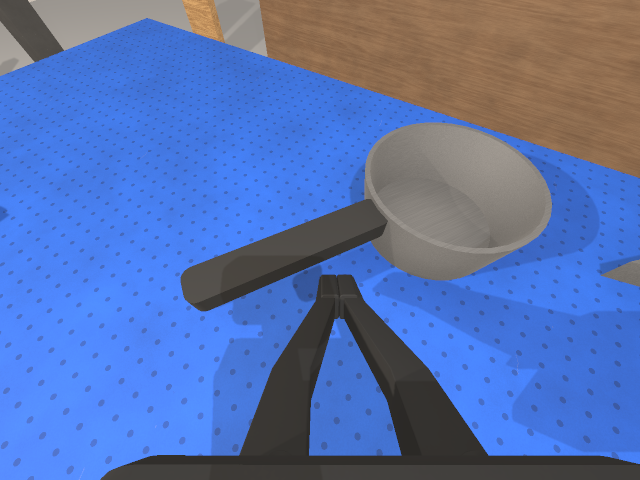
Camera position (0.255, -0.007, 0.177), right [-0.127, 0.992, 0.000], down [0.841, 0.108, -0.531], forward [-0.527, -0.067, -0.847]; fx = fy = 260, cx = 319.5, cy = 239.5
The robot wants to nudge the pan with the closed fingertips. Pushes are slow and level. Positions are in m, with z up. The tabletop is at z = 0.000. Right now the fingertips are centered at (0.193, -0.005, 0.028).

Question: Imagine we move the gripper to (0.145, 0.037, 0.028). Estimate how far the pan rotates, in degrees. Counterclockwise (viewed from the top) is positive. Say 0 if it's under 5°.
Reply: 0

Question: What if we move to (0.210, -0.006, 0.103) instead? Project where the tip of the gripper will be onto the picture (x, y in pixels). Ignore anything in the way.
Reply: (341, 244)

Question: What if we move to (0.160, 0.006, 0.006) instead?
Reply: (353, 256)

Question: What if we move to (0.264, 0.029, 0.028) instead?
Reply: (395, 436)
